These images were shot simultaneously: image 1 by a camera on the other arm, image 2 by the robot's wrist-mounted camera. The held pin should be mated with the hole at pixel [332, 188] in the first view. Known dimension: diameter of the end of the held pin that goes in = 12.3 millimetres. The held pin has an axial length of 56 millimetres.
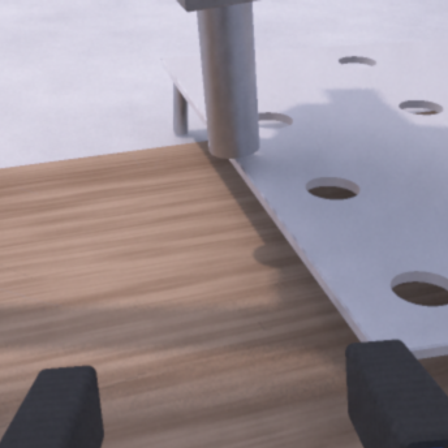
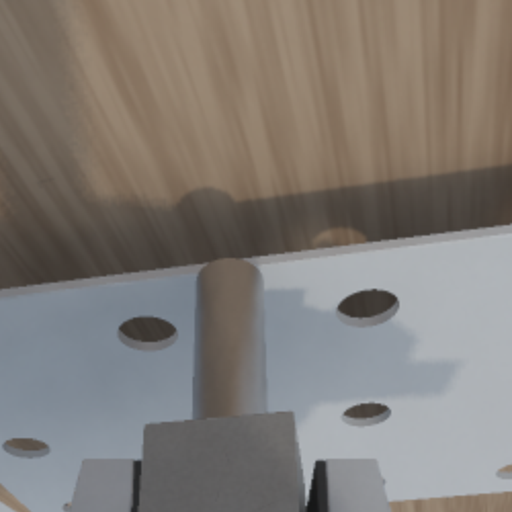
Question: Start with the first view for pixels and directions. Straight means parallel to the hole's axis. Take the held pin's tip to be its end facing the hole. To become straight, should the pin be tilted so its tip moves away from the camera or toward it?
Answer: It should be tilted so its tip moves toward the camera.
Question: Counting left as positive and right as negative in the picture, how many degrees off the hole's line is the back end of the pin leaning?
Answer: 5°
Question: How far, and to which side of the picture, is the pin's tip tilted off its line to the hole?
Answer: 5° to the right
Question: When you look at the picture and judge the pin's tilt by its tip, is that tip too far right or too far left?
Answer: The tip is too far right.
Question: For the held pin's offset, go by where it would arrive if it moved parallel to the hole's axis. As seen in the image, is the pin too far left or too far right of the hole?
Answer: Too far left
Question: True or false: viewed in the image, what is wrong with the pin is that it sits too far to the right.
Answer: False
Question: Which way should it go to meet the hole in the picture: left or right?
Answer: Right
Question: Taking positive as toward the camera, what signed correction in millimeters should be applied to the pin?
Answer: +12.4 mm
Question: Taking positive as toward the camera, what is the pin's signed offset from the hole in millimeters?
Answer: -12.4 mm
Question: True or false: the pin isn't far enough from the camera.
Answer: False
